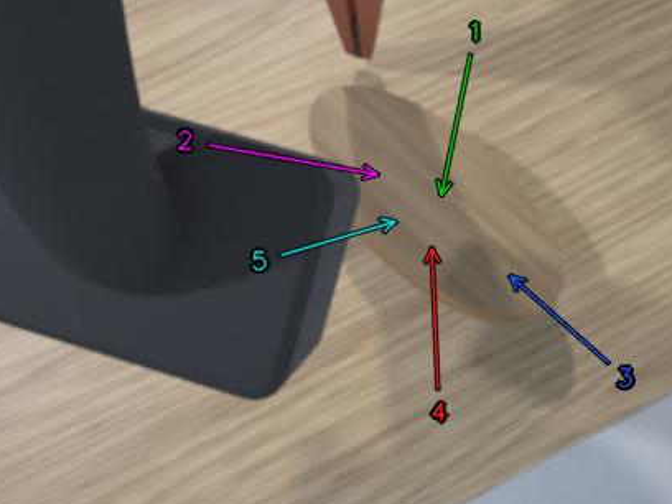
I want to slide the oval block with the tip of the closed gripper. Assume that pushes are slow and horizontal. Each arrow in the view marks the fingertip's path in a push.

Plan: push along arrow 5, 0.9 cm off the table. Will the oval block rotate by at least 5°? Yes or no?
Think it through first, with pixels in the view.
The push goes from (281, 255) to (394, 221).
In the view, it goes mostly right.
The center of mass is at (430, 207).
The push's line passes through the center of mass.
Pushing right, through the center of mass, slides it with almost no turn.
Answer: No
